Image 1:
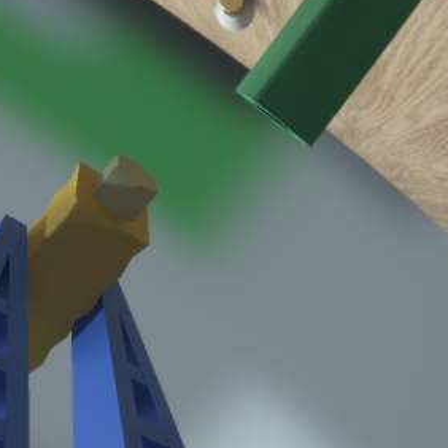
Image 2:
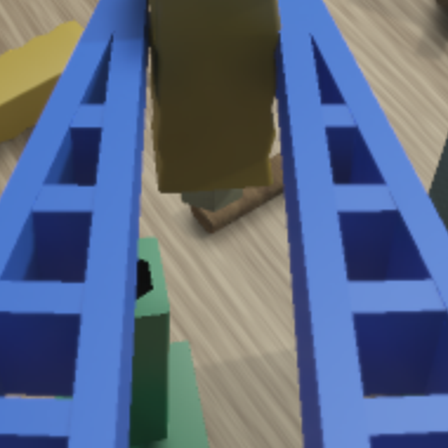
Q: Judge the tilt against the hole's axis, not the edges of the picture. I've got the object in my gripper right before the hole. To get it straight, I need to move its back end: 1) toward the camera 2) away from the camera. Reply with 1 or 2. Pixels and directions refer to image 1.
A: 1

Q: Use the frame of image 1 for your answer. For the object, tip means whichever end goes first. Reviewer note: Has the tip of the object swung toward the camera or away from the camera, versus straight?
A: The tip has swung 11° toward the camera.

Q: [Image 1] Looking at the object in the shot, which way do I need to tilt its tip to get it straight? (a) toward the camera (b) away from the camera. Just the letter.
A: b

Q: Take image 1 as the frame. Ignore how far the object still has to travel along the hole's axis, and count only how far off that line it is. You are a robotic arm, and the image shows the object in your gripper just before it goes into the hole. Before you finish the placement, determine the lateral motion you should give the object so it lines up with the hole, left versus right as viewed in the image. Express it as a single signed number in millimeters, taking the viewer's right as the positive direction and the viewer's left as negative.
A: +11.6 mm

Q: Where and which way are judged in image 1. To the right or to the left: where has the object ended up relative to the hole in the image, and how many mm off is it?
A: To the left, 11.6 mm

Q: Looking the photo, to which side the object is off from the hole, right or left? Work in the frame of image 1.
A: Left

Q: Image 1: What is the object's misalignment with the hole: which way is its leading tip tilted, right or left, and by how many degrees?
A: Right, 3 degrees

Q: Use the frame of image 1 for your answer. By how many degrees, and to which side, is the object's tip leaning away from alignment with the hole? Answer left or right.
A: 3 degrees, right
